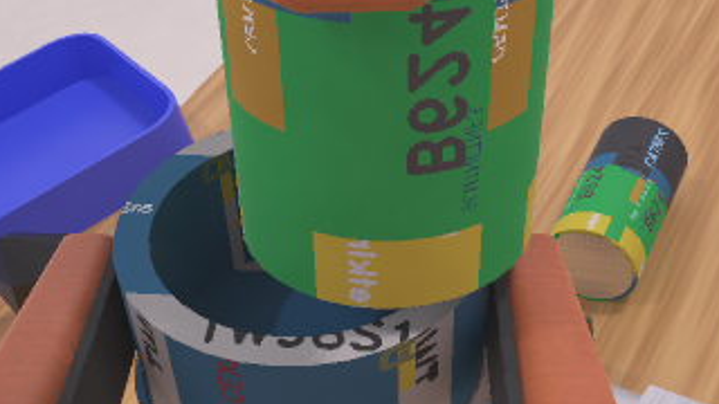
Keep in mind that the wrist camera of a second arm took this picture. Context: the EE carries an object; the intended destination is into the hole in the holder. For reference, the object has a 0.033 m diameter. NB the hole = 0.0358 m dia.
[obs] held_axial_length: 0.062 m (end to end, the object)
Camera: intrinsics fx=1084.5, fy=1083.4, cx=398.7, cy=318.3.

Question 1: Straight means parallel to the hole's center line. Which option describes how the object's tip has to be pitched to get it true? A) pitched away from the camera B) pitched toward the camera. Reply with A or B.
A
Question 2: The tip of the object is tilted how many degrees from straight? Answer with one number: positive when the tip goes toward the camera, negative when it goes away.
+5°
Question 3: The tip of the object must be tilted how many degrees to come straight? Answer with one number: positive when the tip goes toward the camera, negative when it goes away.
-5°
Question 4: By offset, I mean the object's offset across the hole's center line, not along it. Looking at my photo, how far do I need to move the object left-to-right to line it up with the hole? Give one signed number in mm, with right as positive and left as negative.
-9.7 mm
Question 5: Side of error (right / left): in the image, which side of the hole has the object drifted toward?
Right
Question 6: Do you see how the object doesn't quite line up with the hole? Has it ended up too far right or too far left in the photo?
It's ended up too far right.
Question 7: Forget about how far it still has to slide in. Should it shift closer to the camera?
No
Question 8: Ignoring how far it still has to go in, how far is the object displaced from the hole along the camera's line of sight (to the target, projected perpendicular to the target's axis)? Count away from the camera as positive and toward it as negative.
-1.8 mm
